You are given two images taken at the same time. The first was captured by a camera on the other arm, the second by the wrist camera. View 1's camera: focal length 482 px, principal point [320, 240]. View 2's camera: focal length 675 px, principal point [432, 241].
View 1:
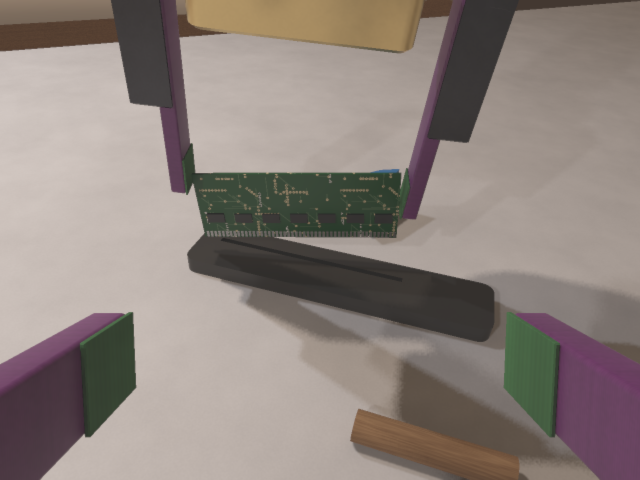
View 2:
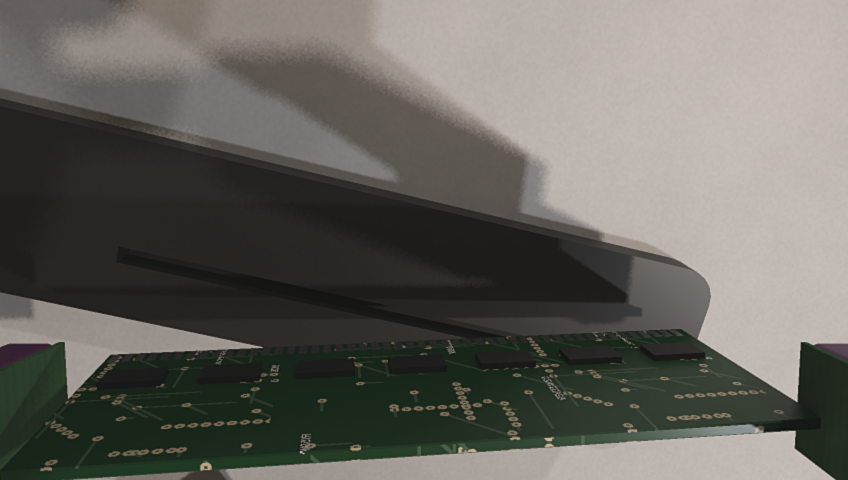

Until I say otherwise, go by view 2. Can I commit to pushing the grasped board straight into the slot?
No. Tilt the grasped board's tail end 5 degrees left and 3 degrees away from the camera, pivoting on its leading end. Turn it 14 degrees clockwise, as seen from its tail end. Shift the grasped board 4.9 mm left and 1.4 mm towards the camera. Then slide it straight in.
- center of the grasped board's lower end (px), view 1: [299, 236]
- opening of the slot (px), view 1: [308, 258]
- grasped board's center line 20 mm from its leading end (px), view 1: [297, 204]
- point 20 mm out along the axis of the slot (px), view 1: [309, 227]
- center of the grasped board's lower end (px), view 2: [411, 344]
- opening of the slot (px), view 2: [384, 312]
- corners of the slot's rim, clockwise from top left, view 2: [125, 247], [626, 357], [621, 371], [122, 263]
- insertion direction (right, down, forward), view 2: [-0.05, -0.23, 0.97]
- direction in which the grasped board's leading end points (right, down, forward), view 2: [-0.13, -0.18, 0.97]
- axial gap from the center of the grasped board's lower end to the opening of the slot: 13.0 mm
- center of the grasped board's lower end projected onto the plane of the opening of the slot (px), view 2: [409, 319]
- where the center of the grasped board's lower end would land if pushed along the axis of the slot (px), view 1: [299, 256]
